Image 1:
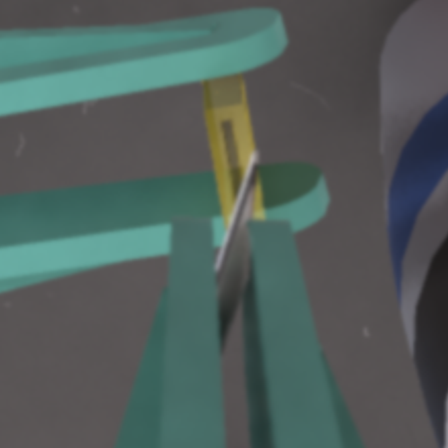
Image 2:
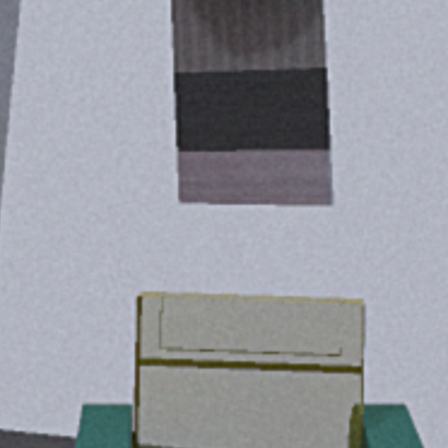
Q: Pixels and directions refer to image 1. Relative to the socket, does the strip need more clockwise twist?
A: No.

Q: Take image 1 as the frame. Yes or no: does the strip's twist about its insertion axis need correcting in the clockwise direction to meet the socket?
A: No

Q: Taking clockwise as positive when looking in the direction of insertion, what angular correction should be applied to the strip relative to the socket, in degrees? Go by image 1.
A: -27°

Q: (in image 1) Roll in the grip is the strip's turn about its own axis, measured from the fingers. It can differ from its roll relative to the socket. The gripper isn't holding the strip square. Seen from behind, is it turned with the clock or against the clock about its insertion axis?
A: It's turned with the clock.

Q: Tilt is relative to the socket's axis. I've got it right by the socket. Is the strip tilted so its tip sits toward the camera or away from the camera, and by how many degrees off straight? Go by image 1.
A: Tip away from the camera, 3°

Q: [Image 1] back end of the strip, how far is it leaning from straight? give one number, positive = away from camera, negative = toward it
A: -3°

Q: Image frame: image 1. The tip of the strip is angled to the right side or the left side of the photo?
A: It is angled to the right side.

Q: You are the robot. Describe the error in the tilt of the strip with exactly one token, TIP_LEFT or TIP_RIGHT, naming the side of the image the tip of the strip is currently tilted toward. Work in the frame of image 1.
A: TIP_RIGHT
